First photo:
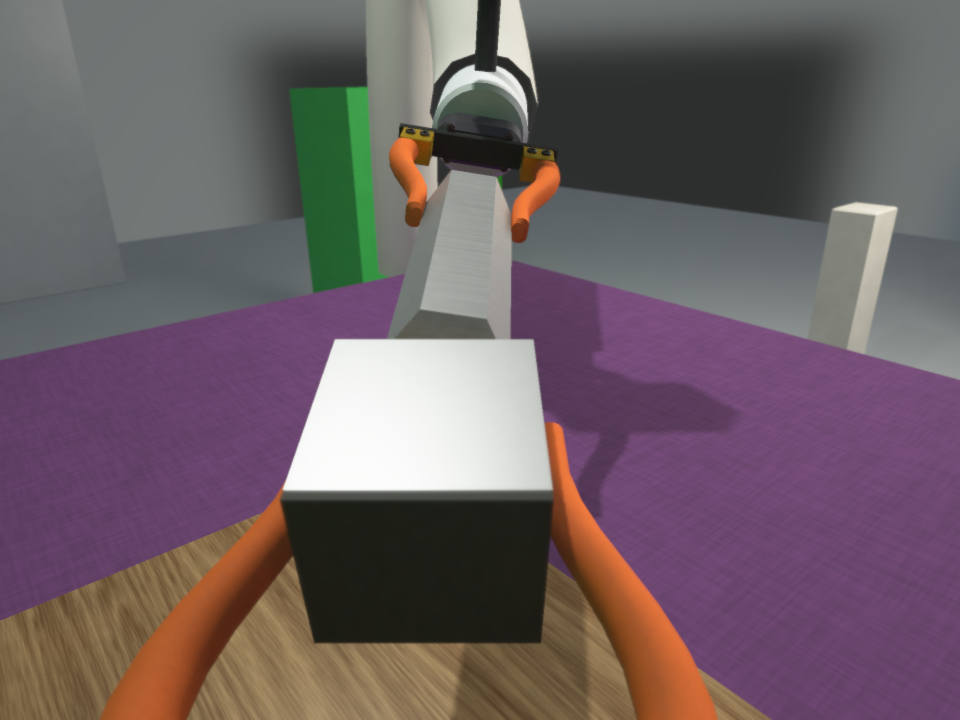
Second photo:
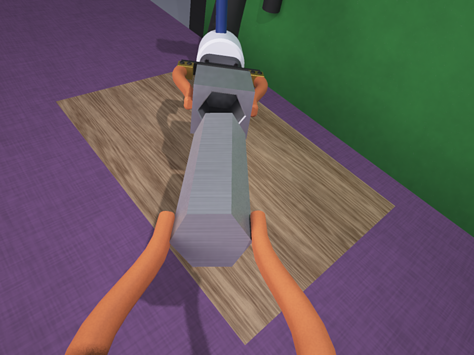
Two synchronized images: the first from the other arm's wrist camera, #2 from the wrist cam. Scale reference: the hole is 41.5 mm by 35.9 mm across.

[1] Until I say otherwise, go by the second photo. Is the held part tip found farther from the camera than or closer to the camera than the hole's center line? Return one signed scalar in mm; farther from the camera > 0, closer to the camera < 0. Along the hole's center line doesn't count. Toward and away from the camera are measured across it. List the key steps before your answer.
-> The second photo: tip at x=219, y=133, hole at x=221, y=113
The first photo: tip at x=446, y=360, hole at x=437, y=408
Let g be the gap along the axis, d the offset away from the second photo's camera, and s the offset to the right in the second photo
s ≈ -1.8 mm
In the second photo it looks 16.3 mm out along the axis: 0.41 g + 0.91 d + 0.01 s = 16.3
In the first photo it looks 15.7 mm out along the axis: 0.62 g - 0.78 d + 0.02 s = 15.7
Solving: g = 30.6 mm, d = 4.1 mm
So: 4.1
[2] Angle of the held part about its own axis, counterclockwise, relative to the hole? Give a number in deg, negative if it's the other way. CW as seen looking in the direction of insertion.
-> 8
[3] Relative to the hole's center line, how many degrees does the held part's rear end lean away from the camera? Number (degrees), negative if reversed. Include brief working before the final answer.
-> If it were straight, the held part would be seen about 28° from end-on
It's seen about 26° from end-on
Its rear end leans 28 - 26 = 2° closer to the camera, so its tip points farther from the camera
So: -2
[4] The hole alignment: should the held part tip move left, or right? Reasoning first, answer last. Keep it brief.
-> Tip at x=219, y=133, hole at x=221, y=113
Gap along the axis ≈ 30.5 mm
Pushed straight in, it lands at x=219, y=117
Its miss has a component of 2.0 px left
Scale that way ≈ 1.14 px/mm
Offset = 2.0 / 1.14 = 1.8 mm
So: right
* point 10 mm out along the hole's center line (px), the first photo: x=439, y=387
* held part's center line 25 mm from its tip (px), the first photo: x=452, y=319
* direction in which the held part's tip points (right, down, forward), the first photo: [-0.04, 0.59, -0.81]
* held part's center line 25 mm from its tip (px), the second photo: x=218, y=148
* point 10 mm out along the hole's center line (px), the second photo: x=221, y=118
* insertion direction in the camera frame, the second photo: [-0.05, -0.58, 0.81]
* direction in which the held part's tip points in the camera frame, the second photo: [-0.01, -0.55, 0.83]
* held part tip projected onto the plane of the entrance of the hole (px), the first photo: x=442, y=420
